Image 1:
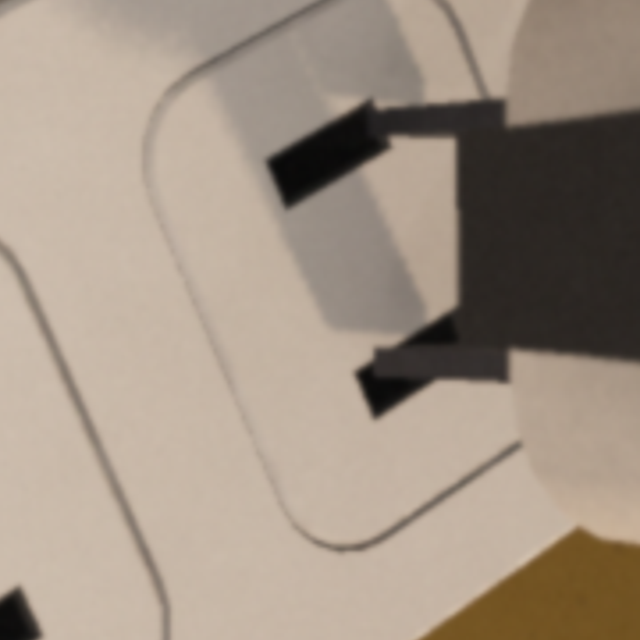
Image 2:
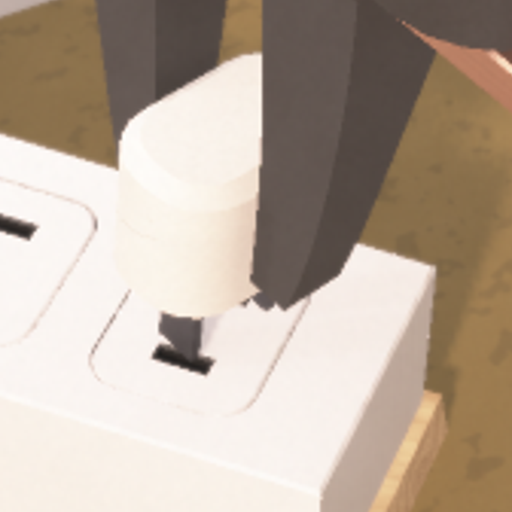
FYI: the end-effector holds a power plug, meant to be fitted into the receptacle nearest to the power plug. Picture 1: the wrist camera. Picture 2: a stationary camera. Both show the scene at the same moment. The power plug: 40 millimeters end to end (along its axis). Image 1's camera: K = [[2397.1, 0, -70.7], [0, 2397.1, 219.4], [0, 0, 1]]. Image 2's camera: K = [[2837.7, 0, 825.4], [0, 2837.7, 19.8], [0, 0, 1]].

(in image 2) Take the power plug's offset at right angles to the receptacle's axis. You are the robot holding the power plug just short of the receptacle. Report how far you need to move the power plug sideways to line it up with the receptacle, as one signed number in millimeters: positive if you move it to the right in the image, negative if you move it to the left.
-1.7 mm
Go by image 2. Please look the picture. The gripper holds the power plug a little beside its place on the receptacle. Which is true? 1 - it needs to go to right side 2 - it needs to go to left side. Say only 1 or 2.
2
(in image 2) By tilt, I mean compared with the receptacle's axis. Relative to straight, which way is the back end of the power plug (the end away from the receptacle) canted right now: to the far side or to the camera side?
Camera side
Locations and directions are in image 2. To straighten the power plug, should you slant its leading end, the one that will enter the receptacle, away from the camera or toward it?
toward
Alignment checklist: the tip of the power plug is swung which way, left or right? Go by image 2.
left
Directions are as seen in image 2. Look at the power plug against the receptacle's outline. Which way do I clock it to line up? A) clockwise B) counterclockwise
B
